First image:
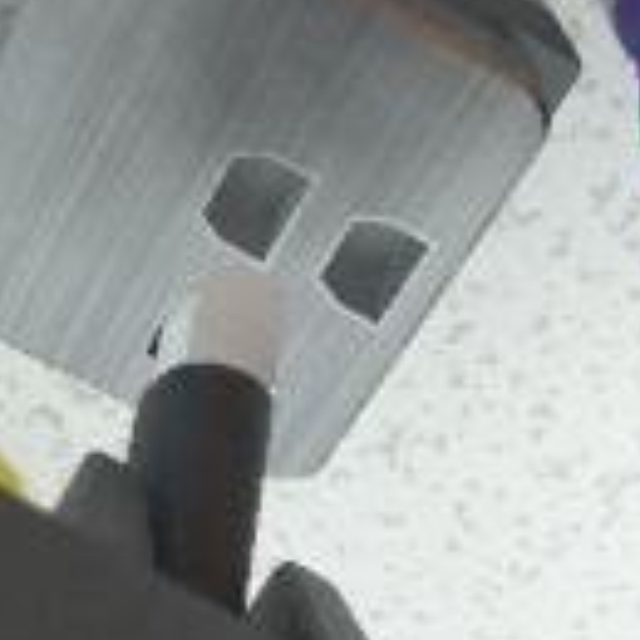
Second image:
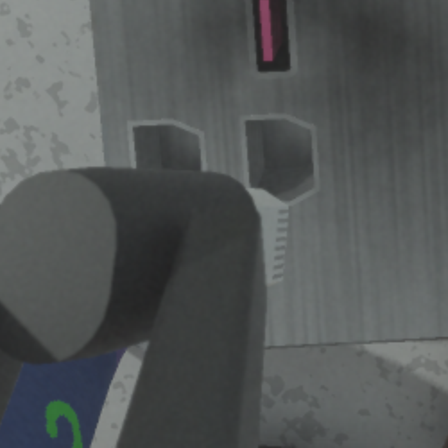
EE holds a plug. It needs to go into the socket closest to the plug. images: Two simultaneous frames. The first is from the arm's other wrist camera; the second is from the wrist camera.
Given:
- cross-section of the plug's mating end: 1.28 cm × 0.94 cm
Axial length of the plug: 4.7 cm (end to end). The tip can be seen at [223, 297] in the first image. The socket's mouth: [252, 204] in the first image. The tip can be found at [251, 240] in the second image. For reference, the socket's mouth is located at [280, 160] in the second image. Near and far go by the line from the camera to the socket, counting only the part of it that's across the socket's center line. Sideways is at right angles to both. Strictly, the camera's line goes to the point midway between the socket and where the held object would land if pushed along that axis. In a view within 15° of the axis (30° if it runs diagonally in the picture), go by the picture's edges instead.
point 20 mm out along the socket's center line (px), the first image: [232, 270]
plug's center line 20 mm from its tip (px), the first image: [197, 452]
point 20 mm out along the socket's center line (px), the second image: [260, 216]
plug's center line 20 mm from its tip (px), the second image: [184, 248]
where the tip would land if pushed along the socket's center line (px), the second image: [280, 160]
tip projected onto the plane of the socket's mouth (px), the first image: [253, 204]
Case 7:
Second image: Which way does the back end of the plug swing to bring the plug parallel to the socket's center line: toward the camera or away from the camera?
away
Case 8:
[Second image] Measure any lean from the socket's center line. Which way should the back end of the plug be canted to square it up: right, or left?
It should be canted right.
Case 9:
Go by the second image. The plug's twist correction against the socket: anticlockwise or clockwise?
The twist correction is anticlockwise.
